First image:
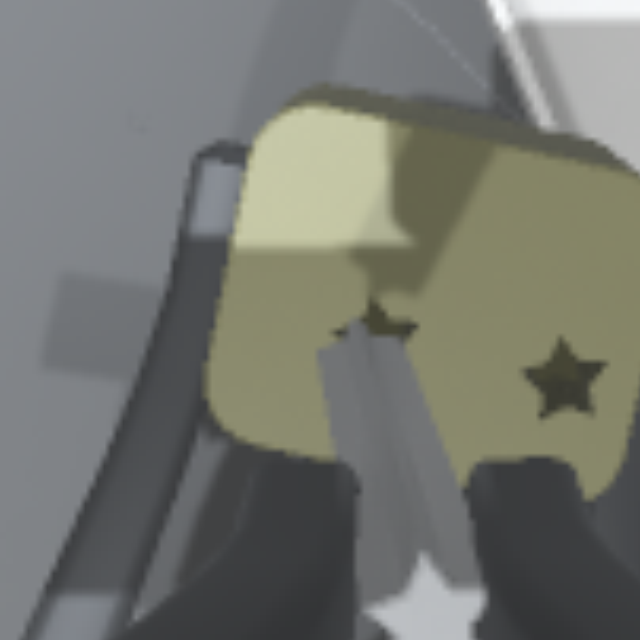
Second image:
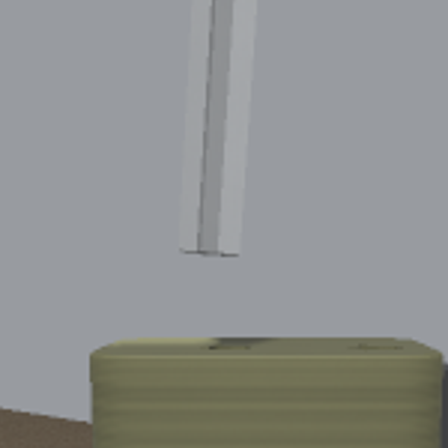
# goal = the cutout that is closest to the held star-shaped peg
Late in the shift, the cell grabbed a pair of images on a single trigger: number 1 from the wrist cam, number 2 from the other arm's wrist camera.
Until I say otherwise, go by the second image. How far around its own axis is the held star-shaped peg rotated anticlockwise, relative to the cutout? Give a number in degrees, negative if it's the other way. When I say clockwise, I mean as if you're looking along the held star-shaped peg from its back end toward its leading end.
2

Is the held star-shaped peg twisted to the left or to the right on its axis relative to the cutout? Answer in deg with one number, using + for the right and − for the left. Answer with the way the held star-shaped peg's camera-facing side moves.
2

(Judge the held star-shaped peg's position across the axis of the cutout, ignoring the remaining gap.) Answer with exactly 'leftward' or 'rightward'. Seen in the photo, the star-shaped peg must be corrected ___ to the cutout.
rightward

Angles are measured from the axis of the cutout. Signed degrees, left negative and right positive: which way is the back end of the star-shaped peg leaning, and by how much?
+4°

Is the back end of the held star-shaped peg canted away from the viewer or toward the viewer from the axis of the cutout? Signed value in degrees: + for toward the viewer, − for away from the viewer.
0
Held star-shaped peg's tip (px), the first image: (360, 356)
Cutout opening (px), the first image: (377, 341)
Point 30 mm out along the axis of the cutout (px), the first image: (373, 399)
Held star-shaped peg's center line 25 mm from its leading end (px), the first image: (376, 414)
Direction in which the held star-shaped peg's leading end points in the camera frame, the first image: [-0.06, -0.21, 0.98]
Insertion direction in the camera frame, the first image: [0.01, -0.19, 0.98]
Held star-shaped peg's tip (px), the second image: (212, 255)
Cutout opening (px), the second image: (225, 347)
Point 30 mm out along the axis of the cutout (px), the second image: (222, 106)
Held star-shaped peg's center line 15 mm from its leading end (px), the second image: (219, 133)
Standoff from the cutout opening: 11.9 mm
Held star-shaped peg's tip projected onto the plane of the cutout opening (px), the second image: (213, 347)
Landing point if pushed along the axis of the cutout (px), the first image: (362, 336)
